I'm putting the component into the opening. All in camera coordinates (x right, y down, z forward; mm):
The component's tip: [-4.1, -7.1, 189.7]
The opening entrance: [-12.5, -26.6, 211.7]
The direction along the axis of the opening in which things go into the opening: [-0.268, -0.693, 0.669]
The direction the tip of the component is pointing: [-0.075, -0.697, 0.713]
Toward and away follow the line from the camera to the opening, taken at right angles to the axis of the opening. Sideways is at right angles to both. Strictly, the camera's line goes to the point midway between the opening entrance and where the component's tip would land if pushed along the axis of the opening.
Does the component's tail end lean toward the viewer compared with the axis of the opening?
Yes
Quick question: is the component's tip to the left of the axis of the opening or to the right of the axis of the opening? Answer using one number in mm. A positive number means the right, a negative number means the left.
1
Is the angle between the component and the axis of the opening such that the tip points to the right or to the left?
Right
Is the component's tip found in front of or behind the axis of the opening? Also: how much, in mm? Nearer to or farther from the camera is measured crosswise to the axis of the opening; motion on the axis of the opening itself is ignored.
2 mm in front
